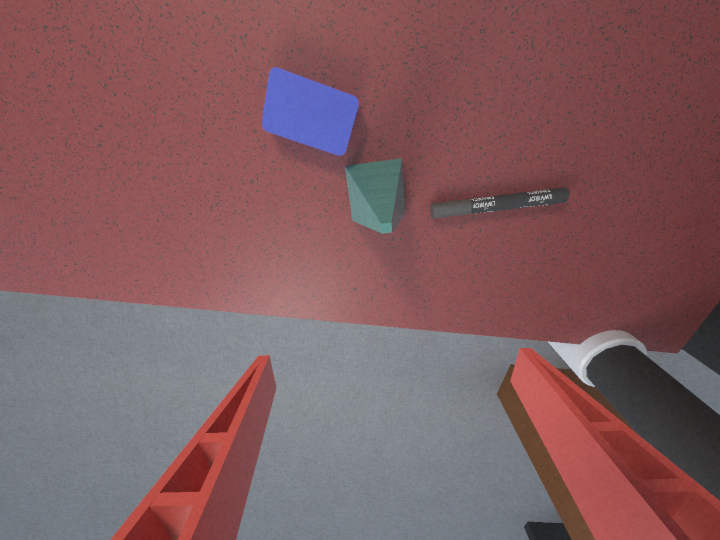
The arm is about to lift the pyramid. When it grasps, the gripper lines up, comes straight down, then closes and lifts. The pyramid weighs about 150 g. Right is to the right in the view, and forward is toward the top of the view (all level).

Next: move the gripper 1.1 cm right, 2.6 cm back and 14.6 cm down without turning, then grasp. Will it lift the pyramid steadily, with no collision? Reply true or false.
false
